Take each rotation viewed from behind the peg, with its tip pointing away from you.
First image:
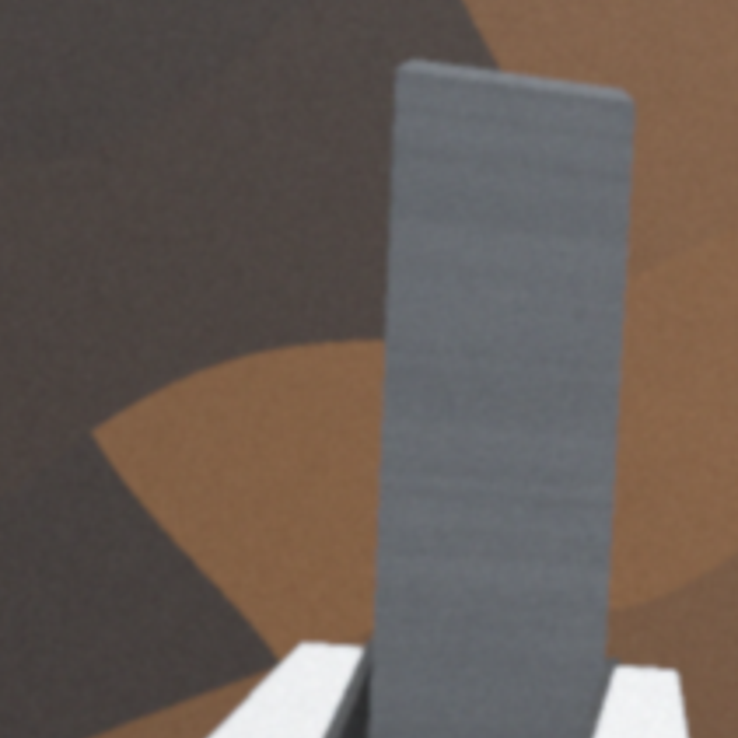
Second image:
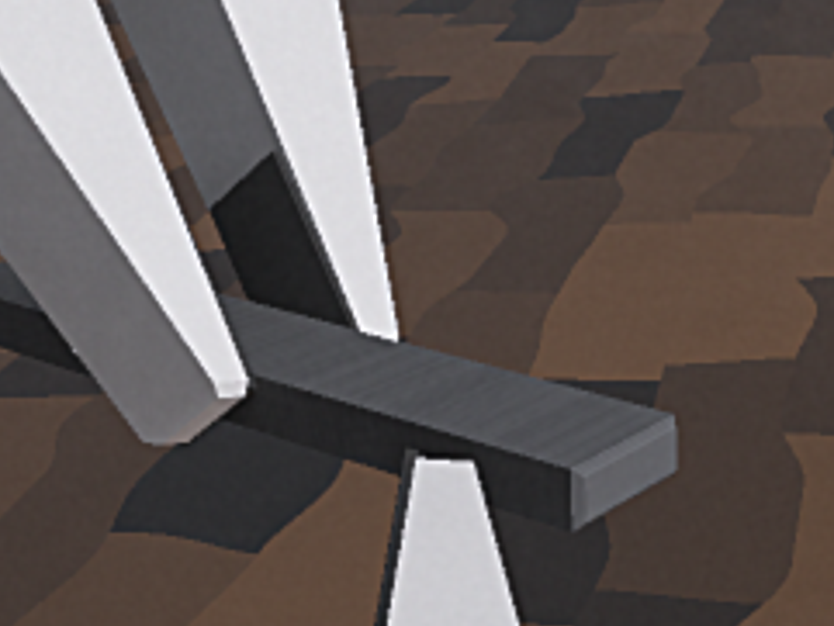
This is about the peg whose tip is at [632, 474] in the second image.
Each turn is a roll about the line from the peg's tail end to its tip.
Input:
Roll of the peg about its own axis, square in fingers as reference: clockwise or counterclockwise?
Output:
clockwise
